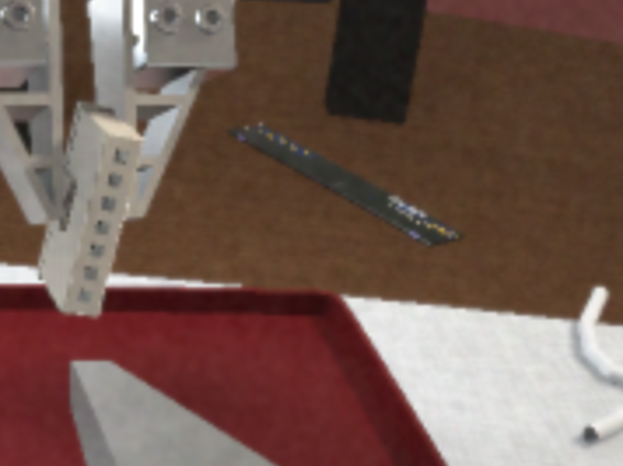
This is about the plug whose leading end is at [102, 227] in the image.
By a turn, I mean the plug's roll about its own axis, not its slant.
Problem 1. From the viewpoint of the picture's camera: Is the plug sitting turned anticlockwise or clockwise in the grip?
Clockwise

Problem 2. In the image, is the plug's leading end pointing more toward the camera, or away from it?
Toward

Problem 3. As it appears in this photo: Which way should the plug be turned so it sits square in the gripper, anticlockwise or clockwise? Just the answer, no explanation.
Anticlockwise

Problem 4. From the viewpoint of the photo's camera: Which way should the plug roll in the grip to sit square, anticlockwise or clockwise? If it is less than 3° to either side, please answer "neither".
Anticlockwise
